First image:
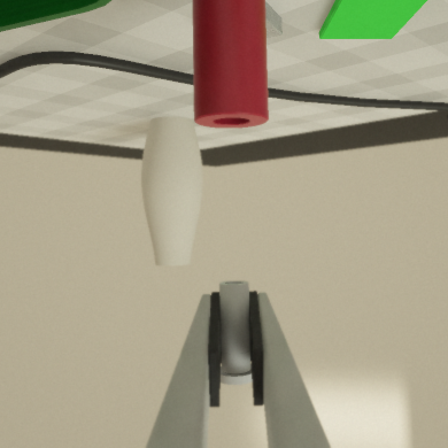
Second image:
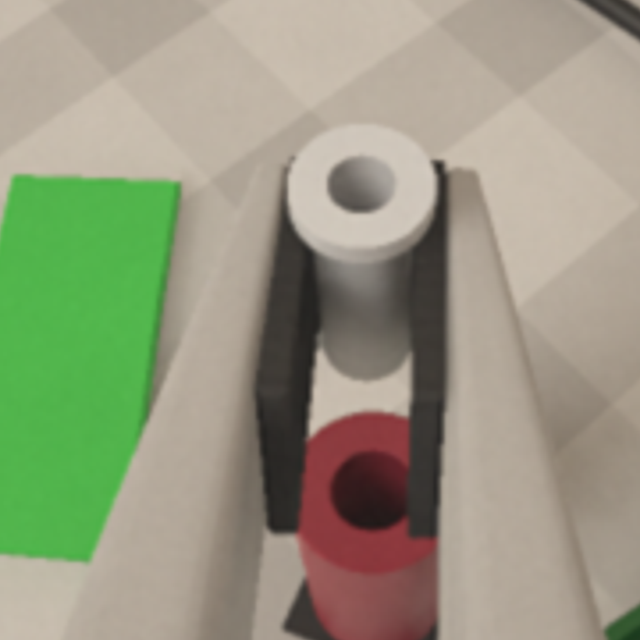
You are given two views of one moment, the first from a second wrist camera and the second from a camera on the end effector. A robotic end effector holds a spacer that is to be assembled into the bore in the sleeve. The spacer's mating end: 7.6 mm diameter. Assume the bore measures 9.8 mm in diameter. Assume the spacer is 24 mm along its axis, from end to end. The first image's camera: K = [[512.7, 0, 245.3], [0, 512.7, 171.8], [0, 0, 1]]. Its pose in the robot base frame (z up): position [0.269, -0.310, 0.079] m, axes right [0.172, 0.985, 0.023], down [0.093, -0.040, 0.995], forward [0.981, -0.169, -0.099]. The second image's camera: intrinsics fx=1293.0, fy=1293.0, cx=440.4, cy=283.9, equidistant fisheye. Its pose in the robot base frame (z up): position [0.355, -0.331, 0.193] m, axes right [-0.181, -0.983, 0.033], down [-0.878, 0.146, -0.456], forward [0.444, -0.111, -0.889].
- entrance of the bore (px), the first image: (231, 121)
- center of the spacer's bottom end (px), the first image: (234, 282)
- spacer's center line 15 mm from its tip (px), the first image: (235, 342)
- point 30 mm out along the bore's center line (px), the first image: (233, 235)
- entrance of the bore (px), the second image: (372, 489)
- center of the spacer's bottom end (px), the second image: (367, 341)
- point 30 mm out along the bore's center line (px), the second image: (368, 390)
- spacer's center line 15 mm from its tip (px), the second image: (363, 250)
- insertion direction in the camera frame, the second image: [-0.03, 0.46, 0.89]
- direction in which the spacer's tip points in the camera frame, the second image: [-0.03, 0.49, 0.87]
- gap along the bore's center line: 42.1 mm
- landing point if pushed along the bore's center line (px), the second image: (374, 494)
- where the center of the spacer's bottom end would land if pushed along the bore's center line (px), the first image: (230, 121)
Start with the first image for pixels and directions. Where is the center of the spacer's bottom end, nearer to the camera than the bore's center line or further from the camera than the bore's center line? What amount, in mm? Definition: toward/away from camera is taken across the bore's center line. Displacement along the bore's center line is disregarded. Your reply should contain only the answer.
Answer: 0.5 mm nearer
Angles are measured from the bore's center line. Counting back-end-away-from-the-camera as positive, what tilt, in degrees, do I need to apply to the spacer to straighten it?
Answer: -2 degrees
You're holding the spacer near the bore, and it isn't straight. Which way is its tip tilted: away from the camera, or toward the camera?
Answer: toward
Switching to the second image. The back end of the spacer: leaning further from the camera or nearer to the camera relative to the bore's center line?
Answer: further
